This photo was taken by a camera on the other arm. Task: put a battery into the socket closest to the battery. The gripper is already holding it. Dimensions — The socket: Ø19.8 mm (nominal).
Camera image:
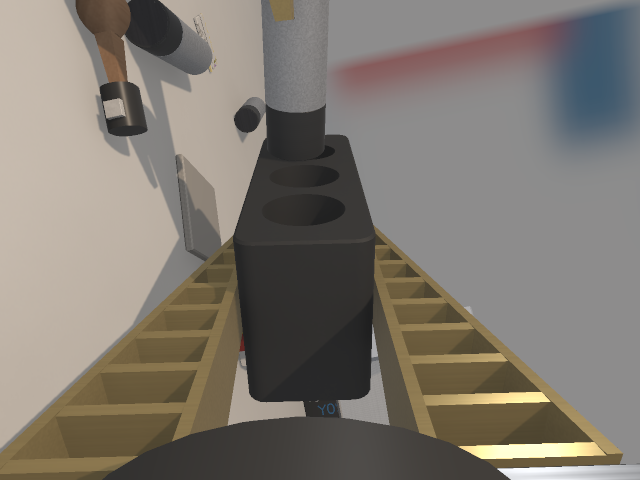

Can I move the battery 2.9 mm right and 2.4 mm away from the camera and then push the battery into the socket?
No. Swing the battery's back end 10 degrees away from the camera, pivoting on its tip. Then make that move, and push it straight in.
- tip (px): (295, 148)
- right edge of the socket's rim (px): (335, 150)
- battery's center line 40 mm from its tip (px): (295, 14)
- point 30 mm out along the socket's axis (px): (301, 53)
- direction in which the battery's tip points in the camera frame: [-0.02, 0.81, 0.59]
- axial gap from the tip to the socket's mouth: 1.6 mm
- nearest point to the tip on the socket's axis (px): (304, 146)
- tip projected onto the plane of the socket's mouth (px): (296, 153)
